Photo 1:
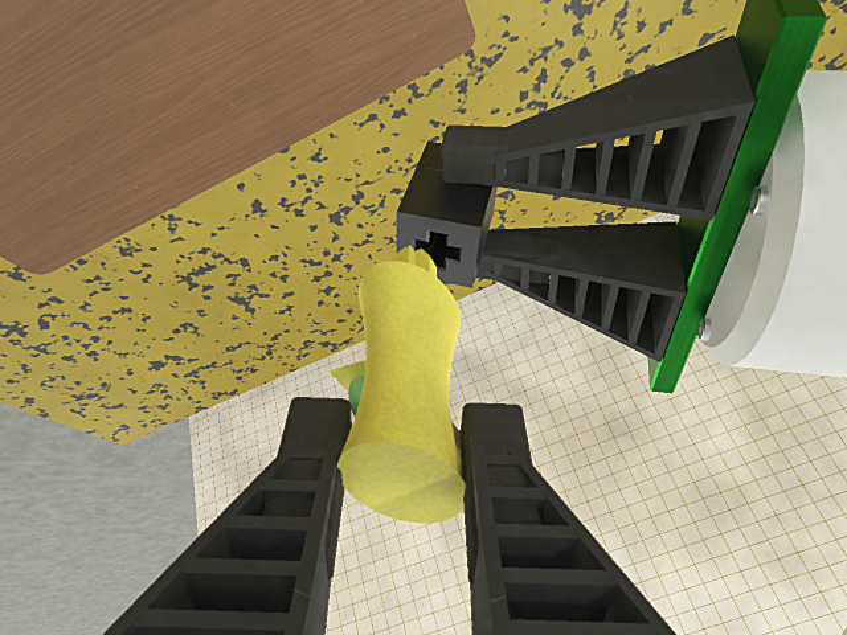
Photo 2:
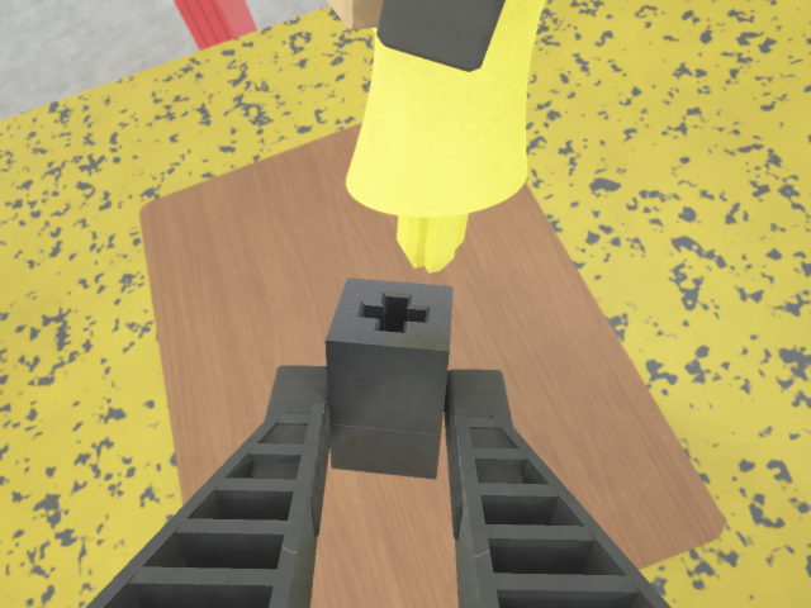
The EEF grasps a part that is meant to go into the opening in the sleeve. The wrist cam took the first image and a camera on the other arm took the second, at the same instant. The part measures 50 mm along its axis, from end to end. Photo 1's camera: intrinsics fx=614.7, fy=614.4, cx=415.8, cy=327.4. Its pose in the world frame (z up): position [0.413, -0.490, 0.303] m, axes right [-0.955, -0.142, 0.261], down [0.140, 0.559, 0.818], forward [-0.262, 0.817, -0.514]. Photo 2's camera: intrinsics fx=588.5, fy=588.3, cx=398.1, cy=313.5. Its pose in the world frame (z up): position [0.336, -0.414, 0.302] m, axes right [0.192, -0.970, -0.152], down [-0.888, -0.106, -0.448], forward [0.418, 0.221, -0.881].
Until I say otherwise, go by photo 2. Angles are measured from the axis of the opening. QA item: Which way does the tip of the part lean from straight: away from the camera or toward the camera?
The tip leans 14° away from the camera.
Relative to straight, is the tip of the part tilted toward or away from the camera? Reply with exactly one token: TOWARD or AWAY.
AWAY
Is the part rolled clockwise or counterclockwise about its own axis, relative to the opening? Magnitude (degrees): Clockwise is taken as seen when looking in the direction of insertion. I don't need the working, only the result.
Counterclockwise, 28°
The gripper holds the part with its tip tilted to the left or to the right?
The tip is tilted to the left.
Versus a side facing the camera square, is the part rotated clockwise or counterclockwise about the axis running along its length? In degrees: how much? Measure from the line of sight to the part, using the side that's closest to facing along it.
Counterclockwise, 28°
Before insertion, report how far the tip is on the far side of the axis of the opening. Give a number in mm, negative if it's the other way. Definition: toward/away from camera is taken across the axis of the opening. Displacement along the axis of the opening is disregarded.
3
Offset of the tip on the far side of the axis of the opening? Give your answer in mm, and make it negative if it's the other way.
3
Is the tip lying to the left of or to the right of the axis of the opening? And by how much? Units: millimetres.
Right, 5 mm
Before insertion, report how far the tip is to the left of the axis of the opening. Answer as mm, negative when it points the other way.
-5
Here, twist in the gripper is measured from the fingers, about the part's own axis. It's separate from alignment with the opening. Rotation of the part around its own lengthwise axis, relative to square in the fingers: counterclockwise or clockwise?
Counterclockwise
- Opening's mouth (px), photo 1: (436, 251)
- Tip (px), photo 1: (412, 255)
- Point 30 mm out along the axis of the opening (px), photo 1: (397, 361)
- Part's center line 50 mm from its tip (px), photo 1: (404, 484)
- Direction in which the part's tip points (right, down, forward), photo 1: [0.02, -0.73, 0.68]
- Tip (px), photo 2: (427, 260)
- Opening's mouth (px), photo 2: (393, 311)
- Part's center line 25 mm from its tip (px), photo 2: (448, 101)
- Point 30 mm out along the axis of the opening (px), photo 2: (400, 105)
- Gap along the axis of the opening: 7 mm
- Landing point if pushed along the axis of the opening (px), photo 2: (424, 301)
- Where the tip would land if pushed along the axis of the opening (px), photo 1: (421, 232)
